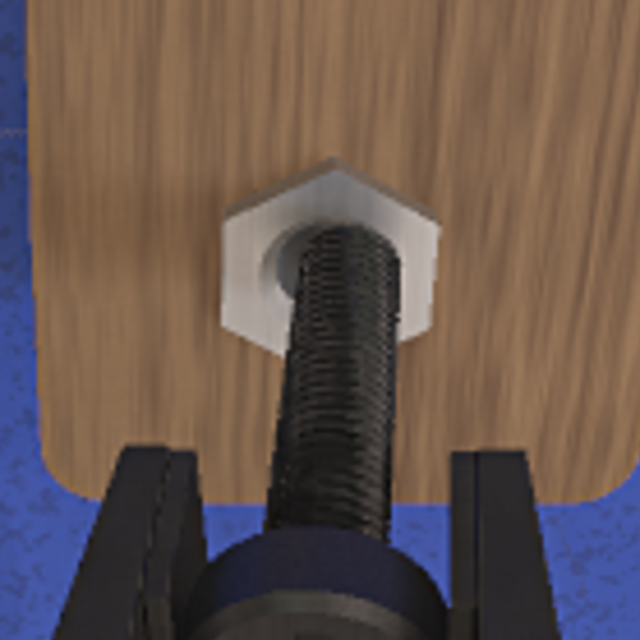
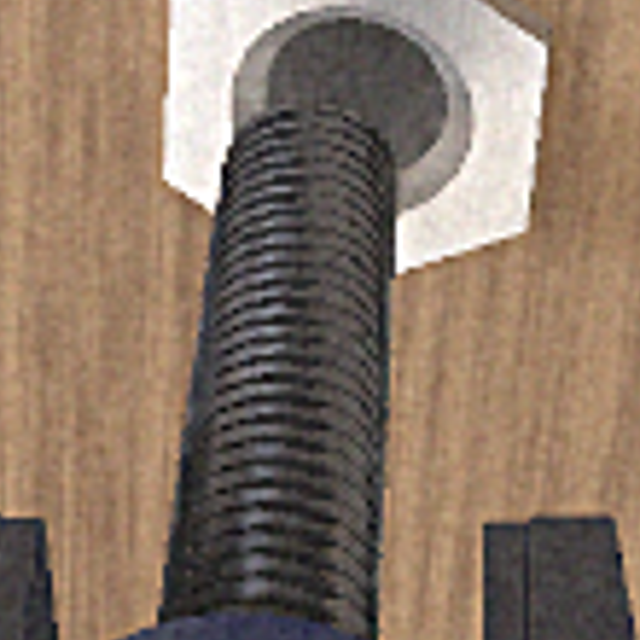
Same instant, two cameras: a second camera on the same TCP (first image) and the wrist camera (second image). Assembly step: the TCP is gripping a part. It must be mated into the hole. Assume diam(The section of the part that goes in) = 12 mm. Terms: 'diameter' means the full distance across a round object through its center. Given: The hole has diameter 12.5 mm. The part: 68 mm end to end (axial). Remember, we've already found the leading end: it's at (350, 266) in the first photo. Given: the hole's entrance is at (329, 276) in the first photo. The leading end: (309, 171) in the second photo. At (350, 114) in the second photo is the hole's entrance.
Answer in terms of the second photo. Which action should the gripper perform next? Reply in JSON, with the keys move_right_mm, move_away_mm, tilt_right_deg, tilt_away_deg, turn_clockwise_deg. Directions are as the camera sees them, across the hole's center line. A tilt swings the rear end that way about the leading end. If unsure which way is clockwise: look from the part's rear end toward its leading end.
{"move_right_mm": 1.5, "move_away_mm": -3.5, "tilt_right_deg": -6, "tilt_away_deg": 2, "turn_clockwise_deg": 0}
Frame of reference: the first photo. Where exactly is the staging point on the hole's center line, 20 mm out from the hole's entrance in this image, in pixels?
(339, 375)
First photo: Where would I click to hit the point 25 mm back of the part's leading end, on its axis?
(338, 395)
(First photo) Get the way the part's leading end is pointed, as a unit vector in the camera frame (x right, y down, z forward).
[0.00, -0.47, 0.88]
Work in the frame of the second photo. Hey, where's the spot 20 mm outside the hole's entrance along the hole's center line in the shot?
(300, 282)
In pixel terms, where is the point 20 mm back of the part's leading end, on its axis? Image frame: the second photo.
(293, 344)
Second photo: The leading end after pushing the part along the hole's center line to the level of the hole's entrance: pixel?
(316, 150)
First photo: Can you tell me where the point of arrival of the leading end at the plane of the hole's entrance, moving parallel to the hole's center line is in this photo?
(348, 254)
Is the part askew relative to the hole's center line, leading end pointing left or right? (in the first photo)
right
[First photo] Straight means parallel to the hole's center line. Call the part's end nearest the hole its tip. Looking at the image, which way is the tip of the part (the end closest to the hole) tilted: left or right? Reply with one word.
right
